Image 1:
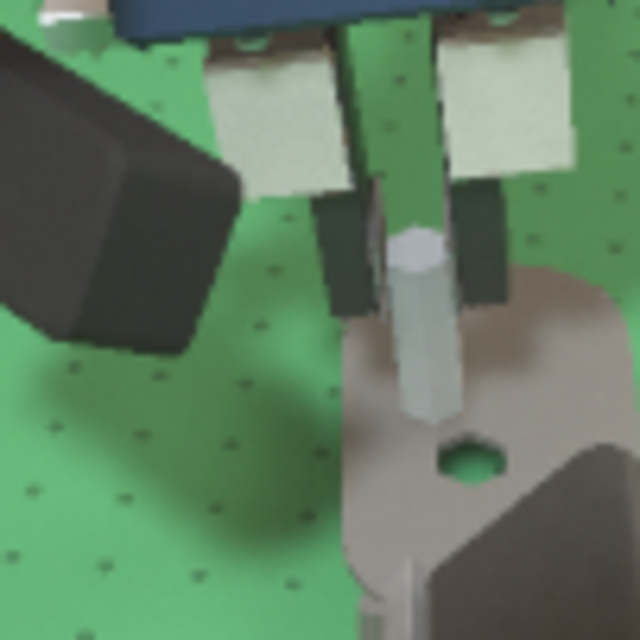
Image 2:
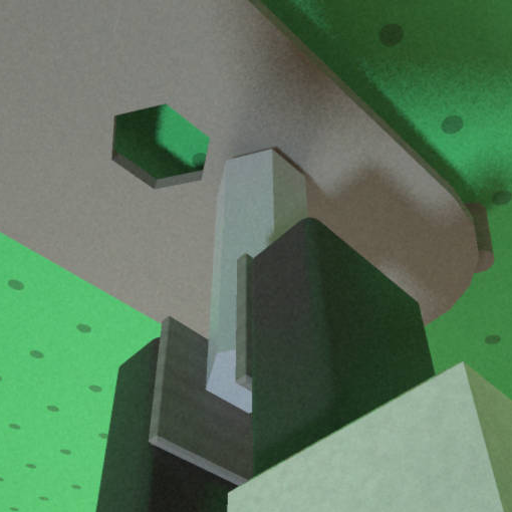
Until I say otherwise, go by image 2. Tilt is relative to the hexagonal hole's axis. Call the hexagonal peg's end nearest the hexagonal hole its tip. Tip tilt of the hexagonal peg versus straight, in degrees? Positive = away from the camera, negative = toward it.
+5°
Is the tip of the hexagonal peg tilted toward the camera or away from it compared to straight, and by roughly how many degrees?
Away from the camera, 5°
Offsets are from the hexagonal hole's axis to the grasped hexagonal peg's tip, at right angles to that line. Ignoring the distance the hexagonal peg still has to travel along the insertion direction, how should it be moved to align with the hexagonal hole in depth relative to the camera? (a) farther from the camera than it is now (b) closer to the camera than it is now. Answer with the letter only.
b
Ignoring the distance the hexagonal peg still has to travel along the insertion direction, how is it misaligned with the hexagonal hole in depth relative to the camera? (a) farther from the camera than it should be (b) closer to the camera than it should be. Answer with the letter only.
a
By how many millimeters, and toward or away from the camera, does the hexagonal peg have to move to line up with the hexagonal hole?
1.0 mm toward the camera.
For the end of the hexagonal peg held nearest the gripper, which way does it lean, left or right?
right
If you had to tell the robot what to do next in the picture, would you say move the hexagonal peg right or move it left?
I'd say move it left.
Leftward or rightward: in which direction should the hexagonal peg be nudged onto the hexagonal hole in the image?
Leftward
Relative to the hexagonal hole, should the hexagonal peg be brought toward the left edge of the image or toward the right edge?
It should be brought toward the left edge.
